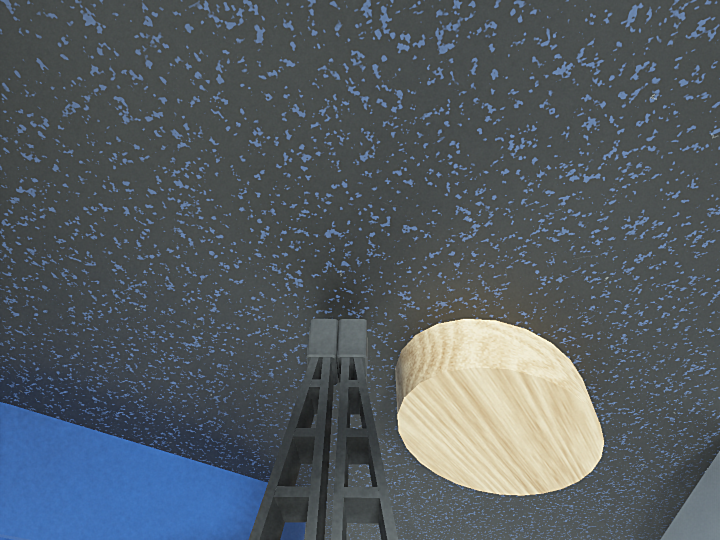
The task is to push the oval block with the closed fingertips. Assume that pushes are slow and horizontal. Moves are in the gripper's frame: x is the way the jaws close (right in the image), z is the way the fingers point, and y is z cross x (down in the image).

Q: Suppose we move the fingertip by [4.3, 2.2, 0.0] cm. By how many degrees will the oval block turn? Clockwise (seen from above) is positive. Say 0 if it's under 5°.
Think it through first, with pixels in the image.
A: The push goes from [339, 333] to [462, 372].
In the image, it goes mostly right.
The center of mass is at [498, 422]. Projected to the push's height, it's at [496, 413].
The push's line passes above the center of mass.
Pushing right, above the center of mass, turns it clockwise.
Answer: 10

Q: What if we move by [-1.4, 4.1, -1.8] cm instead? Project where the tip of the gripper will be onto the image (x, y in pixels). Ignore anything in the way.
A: [305, 441]
